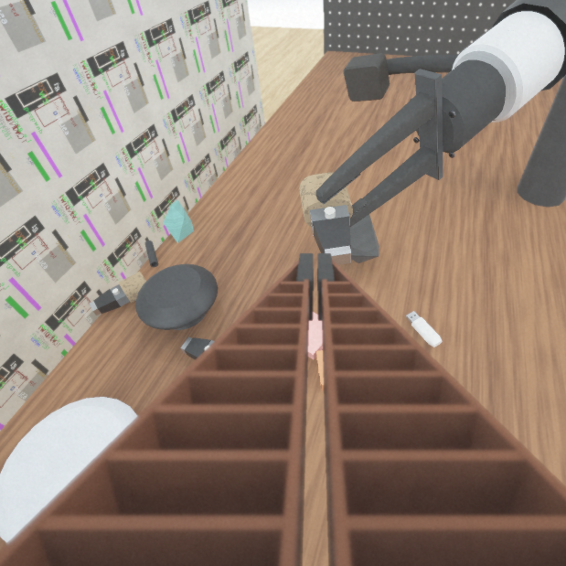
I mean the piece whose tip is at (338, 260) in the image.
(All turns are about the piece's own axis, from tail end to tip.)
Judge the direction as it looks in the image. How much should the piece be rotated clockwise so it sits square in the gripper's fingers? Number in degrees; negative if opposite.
-12.2
